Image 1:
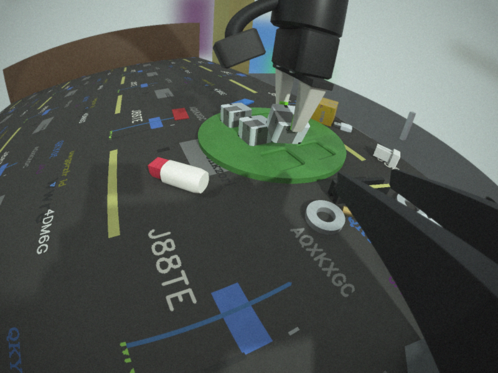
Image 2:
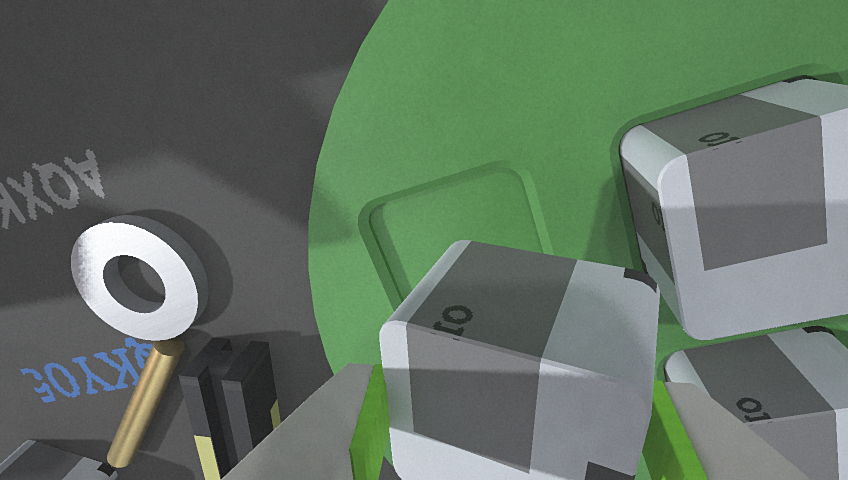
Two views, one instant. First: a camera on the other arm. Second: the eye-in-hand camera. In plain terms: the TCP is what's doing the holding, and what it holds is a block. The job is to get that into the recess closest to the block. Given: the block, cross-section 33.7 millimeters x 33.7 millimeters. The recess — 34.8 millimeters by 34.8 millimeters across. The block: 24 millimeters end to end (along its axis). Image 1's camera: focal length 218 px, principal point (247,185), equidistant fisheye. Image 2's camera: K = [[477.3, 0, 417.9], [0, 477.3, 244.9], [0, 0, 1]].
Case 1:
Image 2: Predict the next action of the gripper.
Swing the block's rear end 18 degrees to the right and 4 degrees toward the viewer, pivoting on its leading end. Roll it 19 degrees anticlockwise, as seen from its rear end. Move the block 14.6 mm to the left and 3.1 mm toward the viewer. Then push it straight in.
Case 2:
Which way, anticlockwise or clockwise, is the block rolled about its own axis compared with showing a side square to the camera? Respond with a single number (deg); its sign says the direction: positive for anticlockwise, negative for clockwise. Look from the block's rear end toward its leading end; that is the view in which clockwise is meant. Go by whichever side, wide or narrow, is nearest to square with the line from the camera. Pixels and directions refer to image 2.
+12
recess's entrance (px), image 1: (282,158)
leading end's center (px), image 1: (283,132)
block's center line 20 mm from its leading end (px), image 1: (289,118)
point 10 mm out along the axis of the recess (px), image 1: (283,150)
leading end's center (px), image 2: (538,336)
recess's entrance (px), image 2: (461,261)
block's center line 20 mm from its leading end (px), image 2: (505,421)
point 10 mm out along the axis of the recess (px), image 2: (458,283)
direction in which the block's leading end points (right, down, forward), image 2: [0.43, -0.45, 0.78]
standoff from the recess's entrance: 23.5 mm
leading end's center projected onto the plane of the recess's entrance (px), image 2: (529,274)
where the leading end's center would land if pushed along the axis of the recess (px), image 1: (280,151)
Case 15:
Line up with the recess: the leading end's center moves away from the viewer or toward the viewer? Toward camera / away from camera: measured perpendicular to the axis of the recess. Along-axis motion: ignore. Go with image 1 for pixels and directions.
toward
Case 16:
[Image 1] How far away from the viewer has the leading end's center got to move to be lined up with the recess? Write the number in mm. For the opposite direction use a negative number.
-14.4
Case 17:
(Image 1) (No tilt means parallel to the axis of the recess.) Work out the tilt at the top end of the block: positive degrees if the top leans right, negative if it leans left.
+11°
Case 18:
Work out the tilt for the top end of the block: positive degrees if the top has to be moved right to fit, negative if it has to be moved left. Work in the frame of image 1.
-11°
